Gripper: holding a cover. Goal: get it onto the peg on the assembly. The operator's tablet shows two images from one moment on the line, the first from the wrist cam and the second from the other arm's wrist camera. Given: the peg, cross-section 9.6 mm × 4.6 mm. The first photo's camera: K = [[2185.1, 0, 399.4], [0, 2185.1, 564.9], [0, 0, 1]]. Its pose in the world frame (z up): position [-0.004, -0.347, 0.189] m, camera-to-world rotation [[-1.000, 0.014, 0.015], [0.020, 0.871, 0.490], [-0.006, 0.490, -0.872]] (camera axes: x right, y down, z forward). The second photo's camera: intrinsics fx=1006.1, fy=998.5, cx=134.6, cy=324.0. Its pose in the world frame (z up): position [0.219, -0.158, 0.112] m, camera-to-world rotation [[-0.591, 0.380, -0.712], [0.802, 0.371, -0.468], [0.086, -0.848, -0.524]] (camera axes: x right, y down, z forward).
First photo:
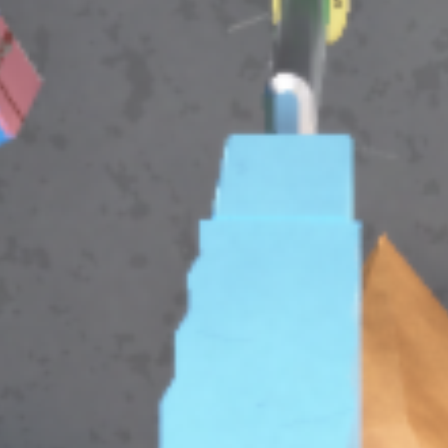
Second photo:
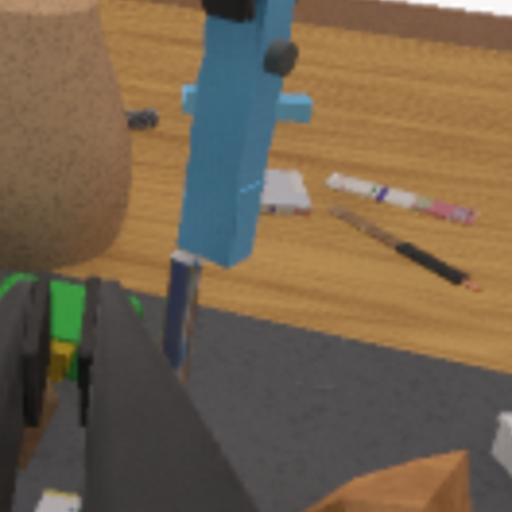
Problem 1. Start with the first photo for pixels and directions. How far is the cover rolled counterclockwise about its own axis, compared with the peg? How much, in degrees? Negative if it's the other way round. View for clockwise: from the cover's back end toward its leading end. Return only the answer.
-2
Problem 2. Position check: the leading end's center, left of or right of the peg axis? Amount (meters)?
Right, 0.0017 m
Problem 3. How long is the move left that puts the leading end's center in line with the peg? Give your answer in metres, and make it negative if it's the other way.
+0.0017
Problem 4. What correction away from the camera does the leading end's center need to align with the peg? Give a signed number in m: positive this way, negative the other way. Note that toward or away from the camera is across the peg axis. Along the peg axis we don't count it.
-0.0076
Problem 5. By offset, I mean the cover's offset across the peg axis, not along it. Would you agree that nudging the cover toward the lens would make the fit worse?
No
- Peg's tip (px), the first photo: (287, 127)
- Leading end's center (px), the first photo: (291, 219)
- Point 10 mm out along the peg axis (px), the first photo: (282, 161)
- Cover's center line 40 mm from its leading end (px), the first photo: (272, 396)
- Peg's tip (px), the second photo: (187, 255)
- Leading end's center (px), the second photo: (214, 251)
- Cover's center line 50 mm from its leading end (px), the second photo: (242, 67)
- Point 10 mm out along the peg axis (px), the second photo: (191, 222)
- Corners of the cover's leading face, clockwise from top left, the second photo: (175, 247), (200, 234), (252, 255), (228, 270)
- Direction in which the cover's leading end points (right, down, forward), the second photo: [-0.09, 0.85, 0.52]
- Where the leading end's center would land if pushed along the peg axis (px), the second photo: (212, 265)
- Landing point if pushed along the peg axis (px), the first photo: (293, 204)
